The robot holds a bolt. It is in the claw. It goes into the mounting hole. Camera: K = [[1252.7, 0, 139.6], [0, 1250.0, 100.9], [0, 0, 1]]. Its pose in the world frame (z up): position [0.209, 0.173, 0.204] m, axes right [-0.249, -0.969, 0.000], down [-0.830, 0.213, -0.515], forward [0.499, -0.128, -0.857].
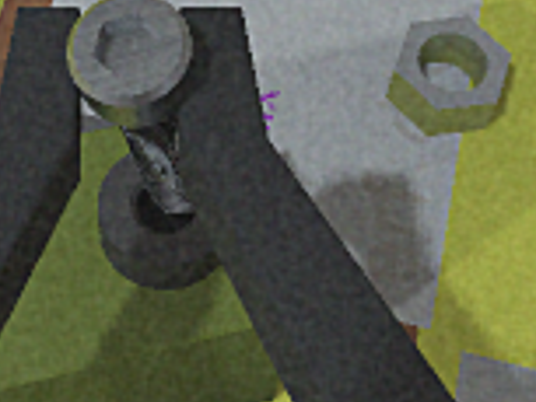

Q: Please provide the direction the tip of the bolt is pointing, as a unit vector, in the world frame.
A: [0.12, -0.17, -0.98]

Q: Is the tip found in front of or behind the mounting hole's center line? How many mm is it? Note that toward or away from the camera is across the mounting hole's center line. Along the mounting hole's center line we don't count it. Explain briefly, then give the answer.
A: Tip at (179, 186), mounting hole at (165, 203)
Gap along the axis ≈ 9.8 mm
Pushed straight in, it lands at (177, 218)
Its miss has a component of 14.9 px toward the viewer
Scale that way ≈ 6.49 px/mm
Offset = 14.9 / 6.49 = 2.3 mm
Answer: In front, 2.3 mm

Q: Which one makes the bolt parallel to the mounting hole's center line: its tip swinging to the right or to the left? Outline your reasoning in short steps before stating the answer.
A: Tip at (179, 186)
30 mm back along its center line: (149, 104)
If it were straight, that would be at (186, 63)
The difference has a component of 35.0 px to the left
At about 9.07 px/mm, that's 35.0 / 9.07 = 3.9 mm
Its back end leans asin(3.9 / 30) = 7° that way, so its tip points to the right
Answer: Left

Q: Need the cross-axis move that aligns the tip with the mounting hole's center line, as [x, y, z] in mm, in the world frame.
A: [2.7, 0.9, 0.0]

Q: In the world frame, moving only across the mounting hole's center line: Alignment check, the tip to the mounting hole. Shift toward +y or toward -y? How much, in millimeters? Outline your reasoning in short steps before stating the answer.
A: Move to the right ≈ -1.7 mm, along [-0.30, -0.95, 0.00]
Move away from the viewer ≈ 2.3 mm, along [0.95, -0.30, 0.00]
y: -1.7 × -0.95 + 2.3 × -0.3 = 0.9 mm
Answer: +y, 0.9 mm

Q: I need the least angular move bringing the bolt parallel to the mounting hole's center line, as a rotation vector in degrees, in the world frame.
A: [10, 7, 0]

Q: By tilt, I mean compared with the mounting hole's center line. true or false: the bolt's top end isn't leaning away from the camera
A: true

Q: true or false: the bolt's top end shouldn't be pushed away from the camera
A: false

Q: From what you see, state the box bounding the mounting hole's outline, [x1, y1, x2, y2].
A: [135, 176, 195, 230]

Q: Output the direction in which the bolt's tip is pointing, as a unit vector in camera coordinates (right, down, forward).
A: [0.14, 0.36, 0.92]
